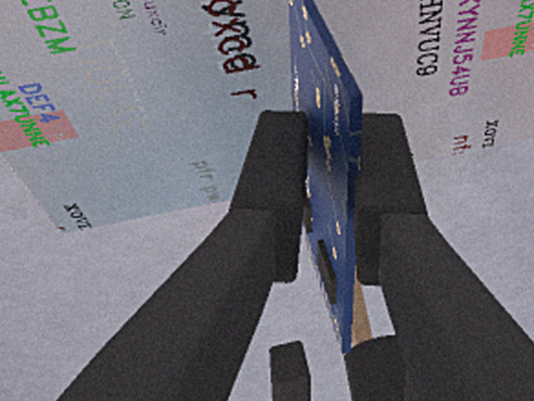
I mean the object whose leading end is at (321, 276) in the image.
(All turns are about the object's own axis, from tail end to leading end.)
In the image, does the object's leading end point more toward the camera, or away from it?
Away
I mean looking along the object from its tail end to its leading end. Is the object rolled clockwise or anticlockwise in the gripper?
Anticlockwise
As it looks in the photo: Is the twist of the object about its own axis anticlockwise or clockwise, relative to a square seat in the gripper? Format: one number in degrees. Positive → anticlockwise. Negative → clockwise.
+19
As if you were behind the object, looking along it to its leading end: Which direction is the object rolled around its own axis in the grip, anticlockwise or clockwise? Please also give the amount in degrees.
19° anticlockwise
